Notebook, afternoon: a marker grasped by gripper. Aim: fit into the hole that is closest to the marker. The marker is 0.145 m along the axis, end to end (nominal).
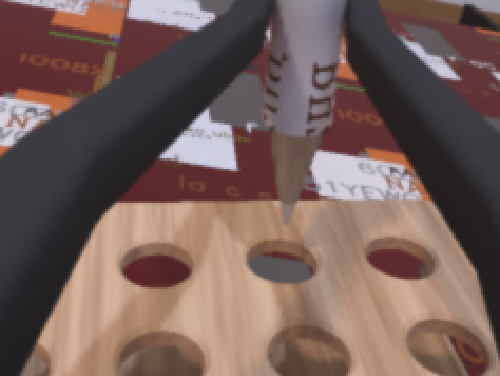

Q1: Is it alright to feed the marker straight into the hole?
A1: Yes. It's lined up and straight, so guide it straight in.
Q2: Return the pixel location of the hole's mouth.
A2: (282, 257)
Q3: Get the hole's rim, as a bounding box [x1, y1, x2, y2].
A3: [246, 235, 317, 281]
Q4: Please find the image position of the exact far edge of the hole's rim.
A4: (284, 236)
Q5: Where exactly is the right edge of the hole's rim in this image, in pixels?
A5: (317, 262)
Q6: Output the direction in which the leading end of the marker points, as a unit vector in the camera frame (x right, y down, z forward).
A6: [-0.08, 0.95, 0.30]
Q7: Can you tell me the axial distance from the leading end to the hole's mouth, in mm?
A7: 10 mm
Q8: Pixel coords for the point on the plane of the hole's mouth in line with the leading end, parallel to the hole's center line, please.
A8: (282, 257)
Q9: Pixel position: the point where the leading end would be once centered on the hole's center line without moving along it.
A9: (285, 223)
